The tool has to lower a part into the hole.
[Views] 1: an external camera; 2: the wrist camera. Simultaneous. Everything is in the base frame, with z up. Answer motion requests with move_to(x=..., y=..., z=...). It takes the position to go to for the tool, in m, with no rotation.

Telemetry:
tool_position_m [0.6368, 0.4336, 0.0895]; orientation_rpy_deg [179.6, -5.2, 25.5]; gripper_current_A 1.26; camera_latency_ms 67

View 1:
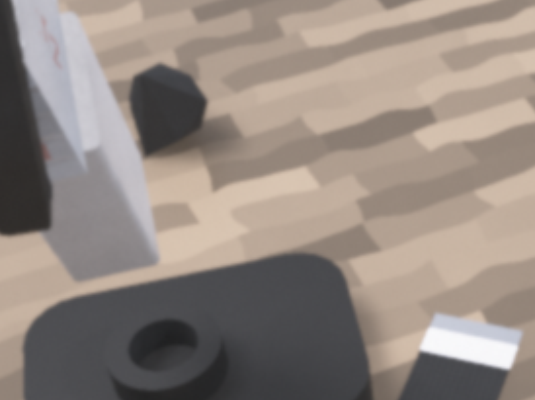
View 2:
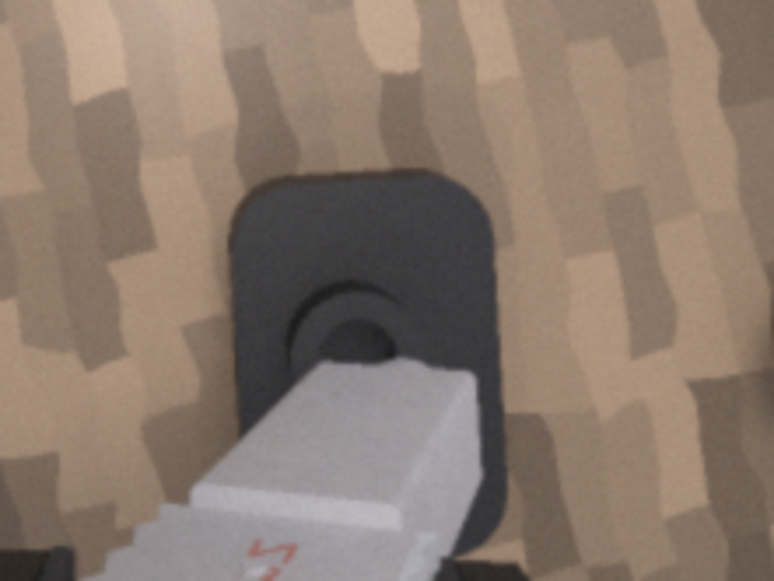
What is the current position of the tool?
[0.6368, 0.4336, 0.0895]
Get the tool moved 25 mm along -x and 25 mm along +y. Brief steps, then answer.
Now at [0.6368, 0.4336, 0.0895]
Move by [-0.0250, 0.0250, 0.0000]
x: 0.6368 - 0.0250 = 0.6118
y: 0.4336 + 0.0250 = 0.4586
z: 0.0895 + 0.0000 = 0.0895
Answer: move_to(x=0.6118, y=0.4586, z=0.0895)
